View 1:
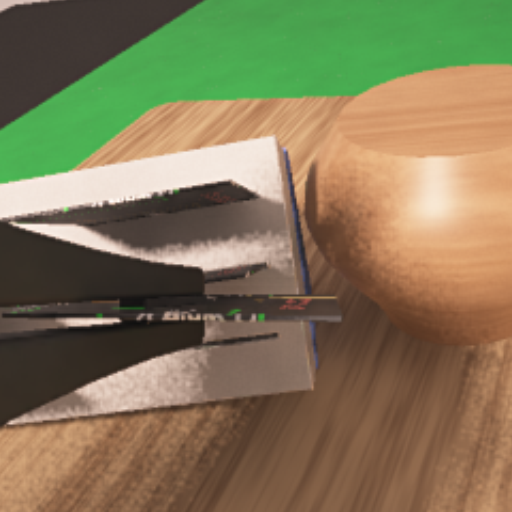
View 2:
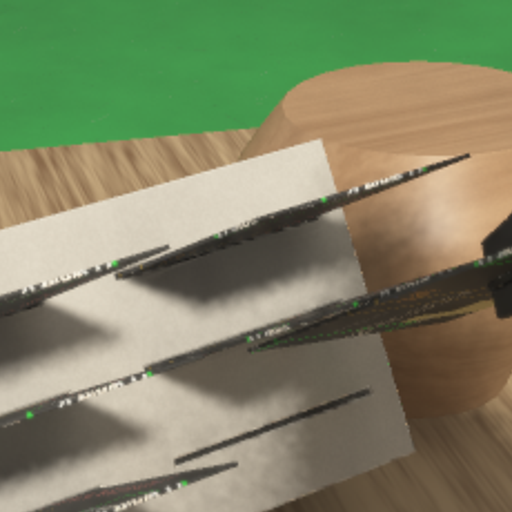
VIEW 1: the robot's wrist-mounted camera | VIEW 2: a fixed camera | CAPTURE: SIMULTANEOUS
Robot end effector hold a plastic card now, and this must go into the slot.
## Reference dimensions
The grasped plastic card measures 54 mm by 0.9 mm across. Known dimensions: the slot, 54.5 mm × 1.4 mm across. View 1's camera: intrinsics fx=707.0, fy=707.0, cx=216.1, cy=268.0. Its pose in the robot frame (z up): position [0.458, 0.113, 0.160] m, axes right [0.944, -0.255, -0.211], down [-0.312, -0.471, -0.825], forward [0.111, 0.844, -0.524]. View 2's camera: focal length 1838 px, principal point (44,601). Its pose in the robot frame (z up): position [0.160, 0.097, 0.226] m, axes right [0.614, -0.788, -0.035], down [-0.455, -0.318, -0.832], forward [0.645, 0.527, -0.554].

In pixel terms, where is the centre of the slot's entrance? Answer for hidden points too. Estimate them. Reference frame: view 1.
(186,347)
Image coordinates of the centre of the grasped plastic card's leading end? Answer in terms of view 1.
(235,295)
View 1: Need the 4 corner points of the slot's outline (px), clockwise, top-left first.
(100,355), (274,333), (275,337), (101,360)
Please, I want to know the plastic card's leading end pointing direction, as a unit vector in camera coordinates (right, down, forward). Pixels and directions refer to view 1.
[0.15, 0.00, 0.99]
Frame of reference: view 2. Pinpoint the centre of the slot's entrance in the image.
(276,425)
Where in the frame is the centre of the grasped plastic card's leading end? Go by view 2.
(348,335)
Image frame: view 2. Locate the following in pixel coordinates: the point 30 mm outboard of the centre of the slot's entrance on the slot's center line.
(359,406)
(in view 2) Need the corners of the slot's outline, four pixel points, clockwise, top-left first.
(178,458), (366,388), (368,394), (180,464)
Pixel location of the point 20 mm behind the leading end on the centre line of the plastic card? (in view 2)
(406,314)
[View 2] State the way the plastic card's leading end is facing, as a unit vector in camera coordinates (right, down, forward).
[-0.45, 0.09, 0.89]
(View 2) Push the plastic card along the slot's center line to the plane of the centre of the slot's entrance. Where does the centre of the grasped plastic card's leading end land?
(321,343)
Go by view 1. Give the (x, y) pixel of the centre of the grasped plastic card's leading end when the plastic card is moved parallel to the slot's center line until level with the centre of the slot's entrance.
(239,292)
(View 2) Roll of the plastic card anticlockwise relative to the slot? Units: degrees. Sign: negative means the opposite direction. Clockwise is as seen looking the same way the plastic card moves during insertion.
-8
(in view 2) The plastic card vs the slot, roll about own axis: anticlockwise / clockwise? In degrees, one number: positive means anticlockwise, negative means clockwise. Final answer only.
-8
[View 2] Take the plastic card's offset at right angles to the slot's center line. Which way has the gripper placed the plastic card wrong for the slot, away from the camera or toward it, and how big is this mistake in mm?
Away from the camera, 16.9 mm.
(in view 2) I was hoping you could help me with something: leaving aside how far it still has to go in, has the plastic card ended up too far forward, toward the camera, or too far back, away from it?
back
